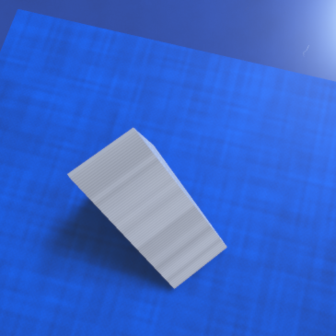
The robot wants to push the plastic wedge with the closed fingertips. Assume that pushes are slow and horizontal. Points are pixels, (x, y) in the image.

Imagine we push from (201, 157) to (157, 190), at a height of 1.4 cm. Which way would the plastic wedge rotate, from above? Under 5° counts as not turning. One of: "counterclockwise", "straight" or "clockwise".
straight
